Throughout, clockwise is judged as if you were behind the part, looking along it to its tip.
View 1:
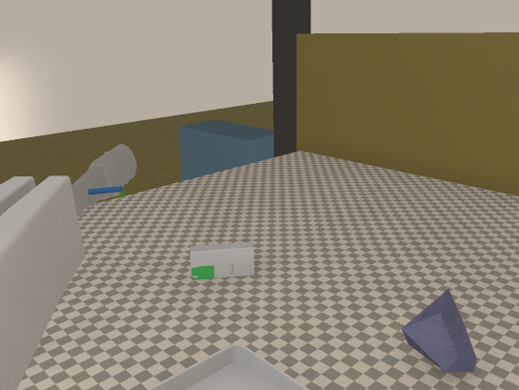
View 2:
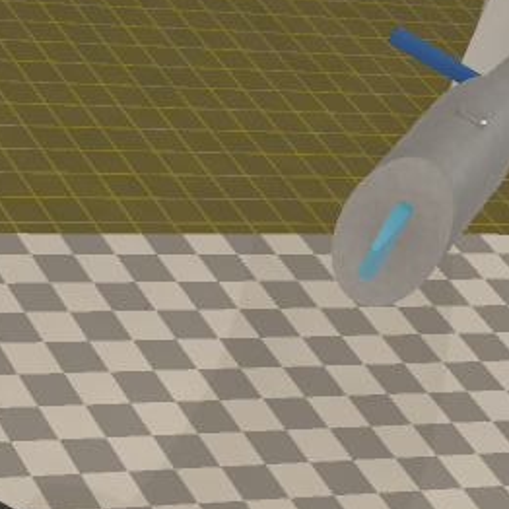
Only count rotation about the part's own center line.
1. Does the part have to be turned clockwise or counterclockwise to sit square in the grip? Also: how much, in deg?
5° clockwise
